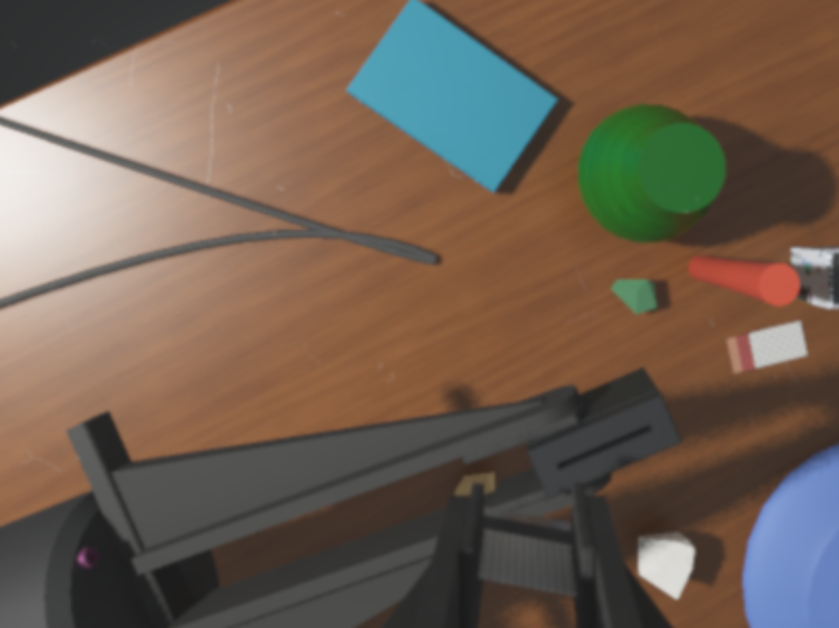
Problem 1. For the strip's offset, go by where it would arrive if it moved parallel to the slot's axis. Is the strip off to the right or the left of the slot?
It's off to the left.

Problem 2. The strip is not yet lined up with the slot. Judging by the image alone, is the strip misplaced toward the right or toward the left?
Toward the left

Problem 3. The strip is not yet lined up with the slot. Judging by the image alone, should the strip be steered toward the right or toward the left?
Toward the right

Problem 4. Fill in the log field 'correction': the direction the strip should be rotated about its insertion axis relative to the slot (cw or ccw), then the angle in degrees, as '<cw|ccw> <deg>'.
ccw 34

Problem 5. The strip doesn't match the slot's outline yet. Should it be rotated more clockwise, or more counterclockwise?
It should be rotated more counterclockwise.

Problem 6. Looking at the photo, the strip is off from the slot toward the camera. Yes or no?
No

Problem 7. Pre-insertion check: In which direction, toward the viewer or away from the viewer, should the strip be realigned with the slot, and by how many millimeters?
Toward the viewer, 4 mm

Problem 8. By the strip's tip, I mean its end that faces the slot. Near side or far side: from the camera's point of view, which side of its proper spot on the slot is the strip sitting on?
Far side

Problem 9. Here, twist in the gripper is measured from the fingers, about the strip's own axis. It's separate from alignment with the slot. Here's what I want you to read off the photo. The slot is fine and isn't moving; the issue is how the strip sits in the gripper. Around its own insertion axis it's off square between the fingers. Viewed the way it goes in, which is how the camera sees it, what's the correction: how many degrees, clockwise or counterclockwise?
11 degrees counterclockwise

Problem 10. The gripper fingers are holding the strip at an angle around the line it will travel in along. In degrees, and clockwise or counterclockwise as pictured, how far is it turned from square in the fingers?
11 degrees, clockwise

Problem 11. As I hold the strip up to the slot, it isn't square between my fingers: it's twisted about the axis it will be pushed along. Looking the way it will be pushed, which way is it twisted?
Clockwise
